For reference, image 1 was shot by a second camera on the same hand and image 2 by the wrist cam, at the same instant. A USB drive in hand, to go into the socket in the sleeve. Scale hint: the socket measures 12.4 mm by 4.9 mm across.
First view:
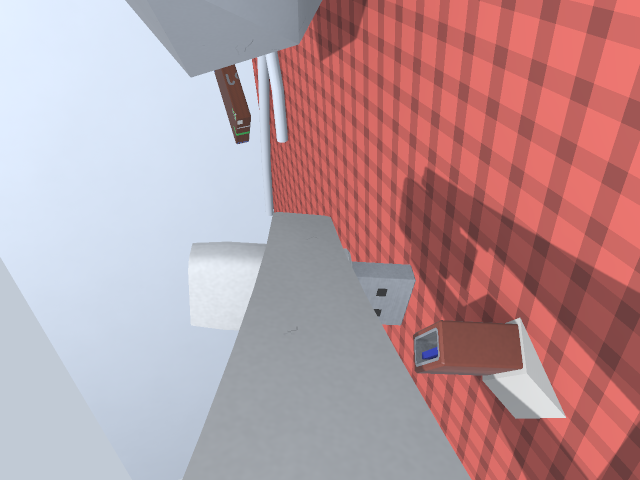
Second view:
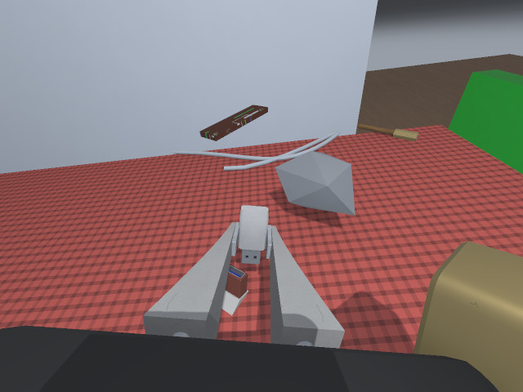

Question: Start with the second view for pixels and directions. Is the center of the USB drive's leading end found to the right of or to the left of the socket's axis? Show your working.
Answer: Leading end at (250, 261), socket at (235, 271)
Gap along the axis ≈ 5.5 mm
Pushed straight in, it lands at (250, 268)
Its miss has a component of 14.8 px to the right
Scale that way ≈ 1.49 px/mm
Offset = 14.8 / 1.49 = 9.9 mm
Answer: right
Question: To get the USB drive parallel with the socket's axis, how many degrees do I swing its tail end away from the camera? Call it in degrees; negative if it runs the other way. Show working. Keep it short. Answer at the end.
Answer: If it were straight, the USB drive would be seen about 51° from end-on
It's seen about 51° from end-on
Its tail end leans 51 - 51 = 0°
Answer: 0
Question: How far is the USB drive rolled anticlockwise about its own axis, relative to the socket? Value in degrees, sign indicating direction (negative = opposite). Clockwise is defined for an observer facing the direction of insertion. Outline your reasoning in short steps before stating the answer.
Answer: Across its leading end, its midline runs from (241, 261) to (259, 262)
Matched to the socket, that would run from (243, 258) to (258, 265)
So it's rolled about 32° anticlockwise
Answer: +32
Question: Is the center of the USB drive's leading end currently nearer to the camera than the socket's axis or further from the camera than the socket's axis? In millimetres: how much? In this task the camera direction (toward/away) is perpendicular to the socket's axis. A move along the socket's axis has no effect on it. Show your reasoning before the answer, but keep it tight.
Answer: The second view: leading end at (250, 261), socket at (235, 271)
The first view: leading end at (406, 295), socket at (426, 348)
Let g be the gap along the axis, d the offset away from the second view's camera, and s the offset to the right in the second view
s ≈ 9.9 mm
In the second view it looks 6.5 mm out along the axis: 0.75 g + 0.66 d - 0.03 s = 6.5
In the first view it looks -9.6 mm across the axis (down is positive): -0.73 d - 0.68 s = -9.6
Solving: g = 5.6 mm, d = 3.9 mm
Answer: further, 3.9 mm
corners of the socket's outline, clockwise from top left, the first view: (415, 340), (436, 330), (438, 357), (416, 364)
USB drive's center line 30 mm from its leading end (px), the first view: (247, 288)
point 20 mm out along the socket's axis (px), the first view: (325, 343)
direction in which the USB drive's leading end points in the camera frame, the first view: [0.99, 0.06, 0.13]
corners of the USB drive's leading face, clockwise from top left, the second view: (242, 258), (259, 260), (259, 264), (241, 263)
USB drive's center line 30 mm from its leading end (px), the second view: (253, 222)
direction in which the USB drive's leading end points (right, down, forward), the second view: [-0.08, 0.92, 0.38]
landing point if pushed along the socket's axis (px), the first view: (434, 297)
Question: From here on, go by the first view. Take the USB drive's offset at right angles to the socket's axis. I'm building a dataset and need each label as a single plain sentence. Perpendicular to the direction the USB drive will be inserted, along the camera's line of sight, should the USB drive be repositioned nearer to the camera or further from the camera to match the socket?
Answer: It should be repositioned further from the camera.
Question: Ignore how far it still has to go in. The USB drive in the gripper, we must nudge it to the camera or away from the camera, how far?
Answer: Away from the camera, 4.1 mm.
